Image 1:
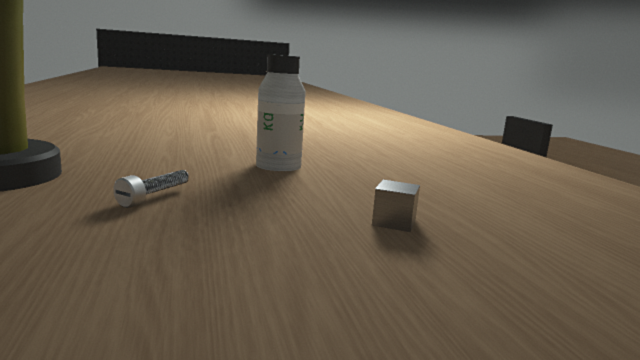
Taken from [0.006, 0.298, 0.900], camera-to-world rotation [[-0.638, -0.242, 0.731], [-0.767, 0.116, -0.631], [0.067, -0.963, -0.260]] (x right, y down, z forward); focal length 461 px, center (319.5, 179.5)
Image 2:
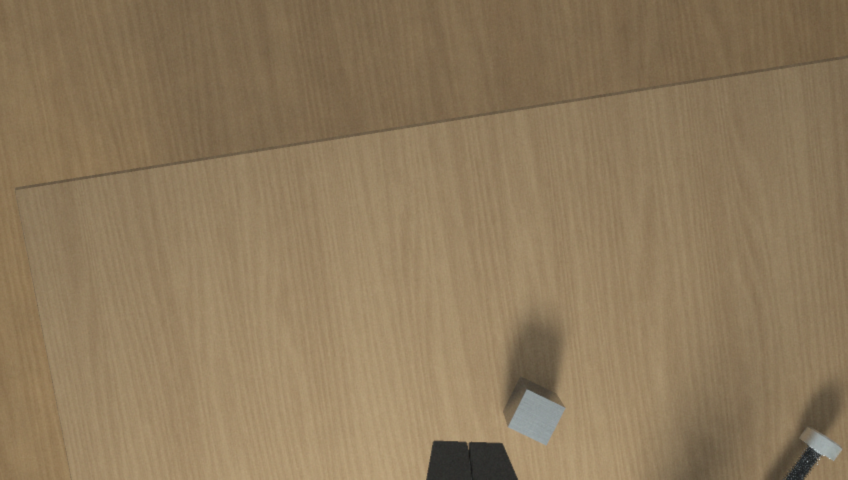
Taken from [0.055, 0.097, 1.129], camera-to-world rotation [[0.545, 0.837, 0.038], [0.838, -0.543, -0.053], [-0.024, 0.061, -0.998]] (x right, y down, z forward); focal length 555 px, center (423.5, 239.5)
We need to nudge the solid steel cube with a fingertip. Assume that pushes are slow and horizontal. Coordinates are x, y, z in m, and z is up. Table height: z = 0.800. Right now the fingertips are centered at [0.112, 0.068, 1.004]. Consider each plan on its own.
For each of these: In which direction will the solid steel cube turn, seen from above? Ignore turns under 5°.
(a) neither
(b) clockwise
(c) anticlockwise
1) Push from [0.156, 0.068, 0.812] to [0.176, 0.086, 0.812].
b
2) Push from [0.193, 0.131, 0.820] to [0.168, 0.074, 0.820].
c
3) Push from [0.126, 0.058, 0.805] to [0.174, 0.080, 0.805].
b
